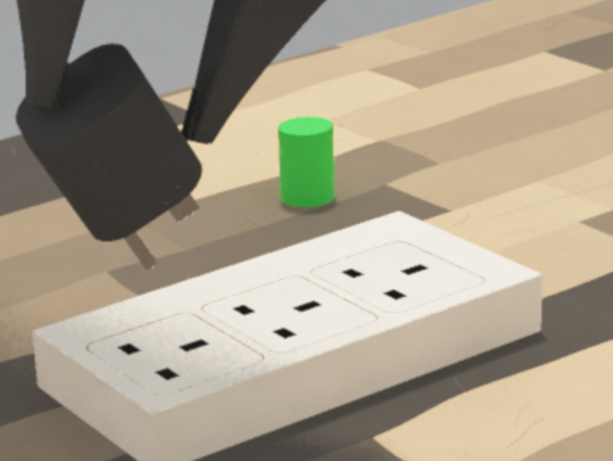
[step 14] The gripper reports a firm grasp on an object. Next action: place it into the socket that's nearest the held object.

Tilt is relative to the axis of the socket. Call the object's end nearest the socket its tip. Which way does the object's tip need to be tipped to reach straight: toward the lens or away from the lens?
Toward the lens, by 15°.

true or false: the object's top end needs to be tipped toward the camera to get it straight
false

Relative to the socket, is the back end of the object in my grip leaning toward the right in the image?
No

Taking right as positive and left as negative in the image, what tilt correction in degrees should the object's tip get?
-25°

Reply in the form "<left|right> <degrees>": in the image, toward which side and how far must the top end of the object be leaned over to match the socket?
right 25

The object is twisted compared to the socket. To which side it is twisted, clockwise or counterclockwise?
Clockwise
